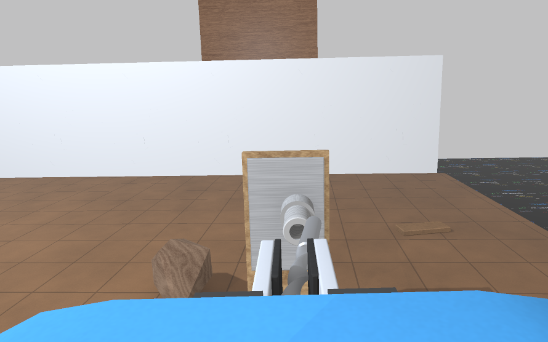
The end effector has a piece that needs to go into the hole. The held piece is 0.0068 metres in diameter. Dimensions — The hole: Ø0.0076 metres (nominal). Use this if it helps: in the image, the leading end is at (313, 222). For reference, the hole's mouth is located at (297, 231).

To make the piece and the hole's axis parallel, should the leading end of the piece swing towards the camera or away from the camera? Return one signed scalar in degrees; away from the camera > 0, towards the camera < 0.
-2
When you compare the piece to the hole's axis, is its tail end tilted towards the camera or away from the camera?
Towards
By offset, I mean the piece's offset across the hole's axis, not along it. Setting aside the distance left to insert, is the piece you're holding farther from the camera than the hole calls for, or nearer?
Nearer
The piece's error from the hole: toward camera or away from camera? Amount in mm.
Toward camera, 4.5 mm.
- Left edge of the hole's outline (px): (289, 232)
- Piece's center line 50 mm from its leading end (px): (299, 275)
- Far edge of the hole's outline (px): (298, 239)
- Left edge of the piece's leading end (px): (307, 223)
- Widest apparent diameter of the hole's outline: 17 px
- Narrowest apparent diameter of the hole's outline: 16 px
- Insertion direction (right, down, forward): [0.01, -0.17, 0.98]
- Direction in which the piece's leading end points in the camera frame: [0.15, -0.15, 0.98]
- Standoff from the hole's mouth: 2.5 mm
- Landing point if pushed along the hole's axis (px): (313, 221)
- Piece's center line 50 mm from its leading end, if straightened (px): (322, 280)
